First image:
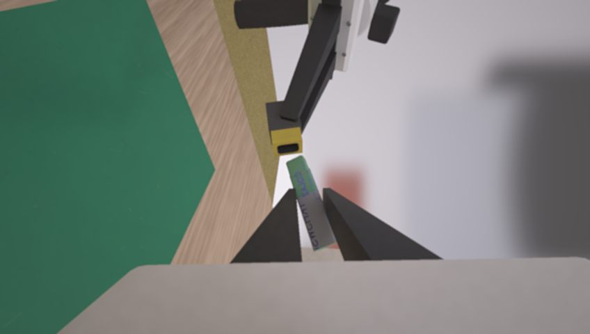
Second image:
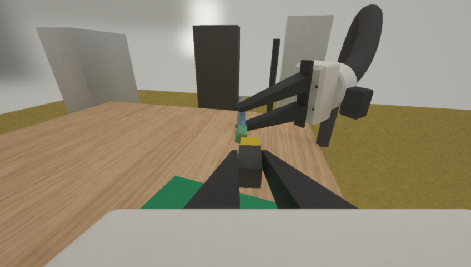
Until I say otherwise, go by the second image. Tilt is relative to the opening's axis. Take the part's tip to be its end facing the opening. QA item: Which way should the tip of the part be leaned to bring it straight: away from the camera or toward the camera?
The tip should be leaned 8° toward the camera.

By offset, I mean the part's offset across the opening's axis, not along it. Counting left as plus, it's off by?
10 mm

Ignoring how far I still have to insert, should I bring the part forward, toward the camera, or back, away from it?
I should bring it back.

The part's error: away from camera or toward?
Toward the camera.

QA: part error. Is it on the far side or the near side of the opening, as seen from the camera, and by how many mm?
Near side, 4 mm

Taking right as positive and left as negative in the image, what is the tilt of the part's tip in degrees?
2°
